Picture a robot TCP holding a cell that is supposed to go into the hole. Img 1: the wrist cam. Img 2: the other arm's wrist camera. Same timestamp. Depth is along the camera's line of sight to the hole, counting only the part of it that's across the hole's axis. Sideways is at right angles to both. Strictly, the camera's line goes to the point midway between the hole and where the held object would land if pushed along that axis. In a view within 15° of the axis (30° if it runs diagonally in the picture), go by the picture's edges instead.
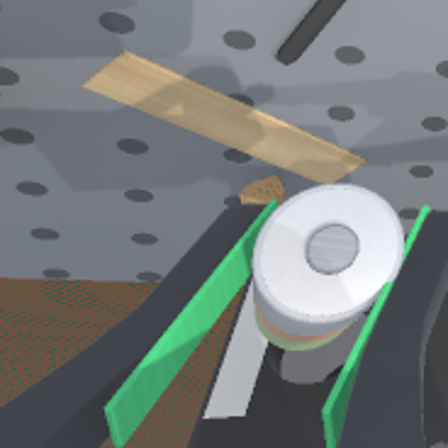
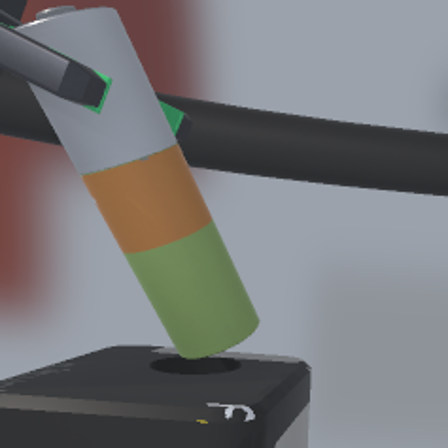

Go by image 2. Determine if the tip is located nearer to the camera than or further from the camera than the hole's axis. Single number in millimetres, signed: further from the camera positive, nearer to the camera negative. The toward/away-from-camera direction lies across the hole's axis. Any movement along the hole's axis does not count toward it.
0.3

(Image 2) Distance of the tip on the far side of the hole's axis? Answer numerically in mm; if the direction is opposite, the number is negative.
0.3

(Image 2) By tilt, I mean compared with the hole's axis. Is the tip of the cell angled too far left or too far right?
Too far right

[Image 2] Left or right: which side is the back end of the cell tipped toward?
Left

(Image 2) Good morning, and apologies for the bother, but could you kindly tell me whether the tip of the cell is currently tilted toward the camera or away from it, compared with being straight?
Away

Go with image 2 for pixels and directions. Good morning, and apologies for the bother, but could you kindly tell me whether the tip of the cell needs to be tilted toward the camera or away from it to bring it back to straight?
Toward
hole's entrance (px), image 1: (320, 334)
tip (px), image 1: (308, 300)
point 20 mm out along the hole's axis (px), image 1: (286, 273)
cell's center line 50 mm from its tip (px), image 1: (332, 250)
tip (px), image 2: (220, 337)
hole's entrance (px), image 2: (196, 364)
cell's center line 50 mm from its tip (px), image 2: (59, 20)
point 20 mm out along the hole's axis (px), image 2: (198, 247)
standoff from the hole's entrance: 4.8 mm
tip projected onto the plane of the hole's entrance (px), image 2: (219, 364)
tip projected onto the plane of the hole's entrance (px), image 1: (315, 314)

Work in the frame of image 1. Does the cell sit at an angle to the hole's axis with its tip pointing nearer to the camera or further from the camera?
further

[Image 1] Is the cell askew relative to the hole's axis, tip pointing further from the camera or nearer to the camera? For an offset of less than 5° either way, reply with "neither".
further
